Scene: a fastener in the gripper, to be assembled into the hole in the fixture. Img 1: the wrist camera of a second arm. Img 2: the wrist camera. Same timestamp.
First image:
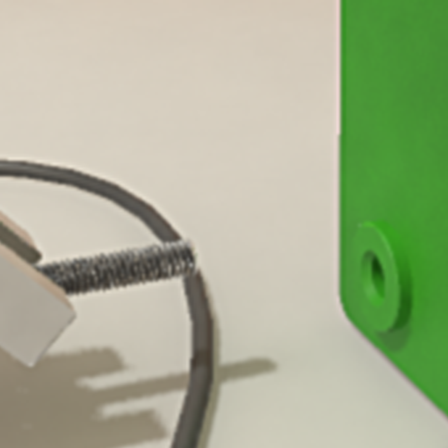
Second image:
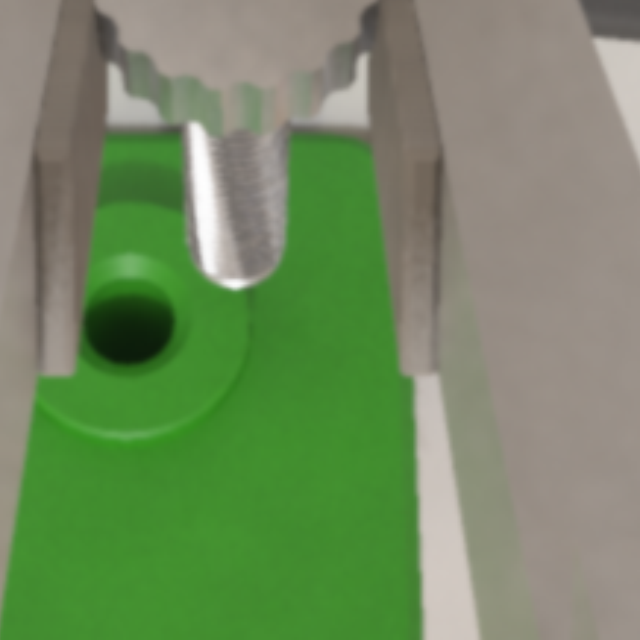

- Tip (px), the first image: (191, 257)
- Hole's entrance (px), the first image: (372, 278)
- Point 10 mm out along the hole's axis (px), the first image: (328, 286)
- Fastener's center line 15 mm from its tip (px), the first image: (121, 269)
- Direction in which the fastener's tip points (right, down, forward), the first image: [0.95, -0.18, 0.26]
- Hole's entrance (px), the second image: (128, 315)
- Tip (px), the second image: (236, 242)
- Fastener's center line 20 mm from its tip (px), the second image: (235, 140)
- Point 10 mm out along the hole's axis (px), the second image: (124, 276)
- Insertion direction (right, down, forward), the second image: [0.00, 0.54, 0.84]
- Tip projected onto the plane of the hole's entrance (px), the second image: (236, 389)
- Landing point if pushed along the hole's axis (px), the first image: (353, 229)
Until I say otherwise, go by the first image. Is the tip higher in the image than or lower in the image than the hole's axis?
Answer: Higher
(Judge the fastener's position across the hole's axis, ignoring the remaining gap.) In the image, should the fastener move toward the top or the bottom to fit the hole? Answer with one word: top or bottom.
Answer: bottom
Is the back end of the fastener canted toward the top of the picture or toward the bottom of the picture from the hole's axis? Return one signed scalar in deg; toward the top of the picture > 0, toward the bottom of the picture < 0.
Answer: 0
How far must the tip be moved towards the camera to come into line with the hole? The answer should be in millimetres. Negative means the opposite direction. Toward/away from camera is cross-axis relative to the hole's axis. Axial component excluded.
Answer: +6.2
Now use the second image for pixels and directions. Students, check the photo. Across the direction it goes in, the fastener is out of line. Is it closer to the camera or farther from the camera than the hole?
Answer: Closer
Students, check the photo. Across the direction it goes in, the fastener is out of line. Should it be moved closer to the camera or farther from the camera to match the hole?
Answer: Farther
